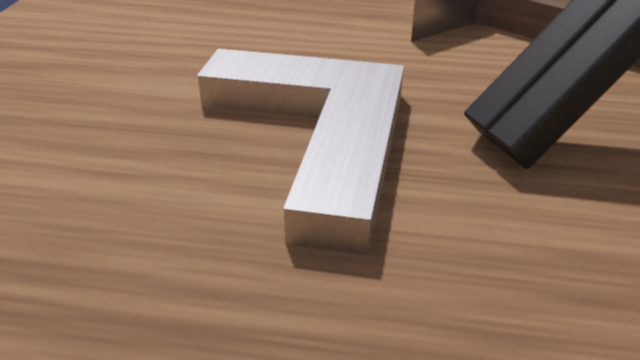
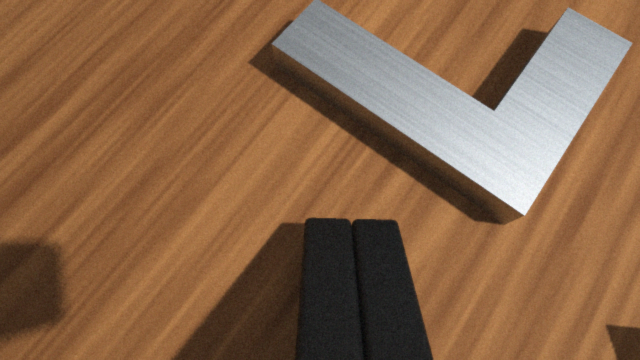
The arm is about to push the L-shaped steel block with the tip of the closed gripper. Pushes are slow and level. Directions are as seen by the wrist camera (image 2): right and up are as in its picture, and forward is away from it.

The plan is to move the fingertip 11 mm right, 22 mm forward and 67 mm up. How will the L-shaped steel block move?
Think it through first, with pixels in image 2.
The push goes from (350, 237) to (376, 43).
In image 2, it goes mostly up.
The center of mass is at (458, 99).
The push's line passes left of the center of mass.
Pushing up, left of the center of mass, turns it clockwise.
Answer: It slides, and turns clockwise by about 35° (seen from above).

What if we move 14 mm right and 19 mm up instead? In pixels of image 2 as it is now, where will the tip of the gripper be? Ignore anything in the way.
(394, 173)
